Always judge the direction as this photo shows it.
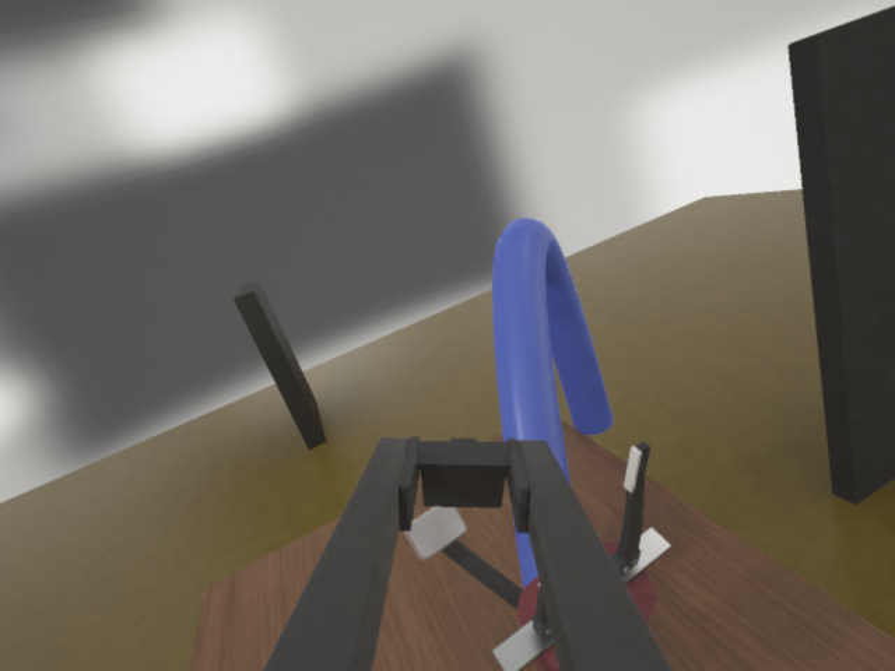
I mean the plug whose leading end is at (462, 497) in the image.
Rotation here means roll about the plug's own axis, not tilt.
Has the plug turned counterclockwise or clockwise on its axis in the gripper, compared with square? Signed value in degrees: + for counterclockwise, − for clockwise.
0
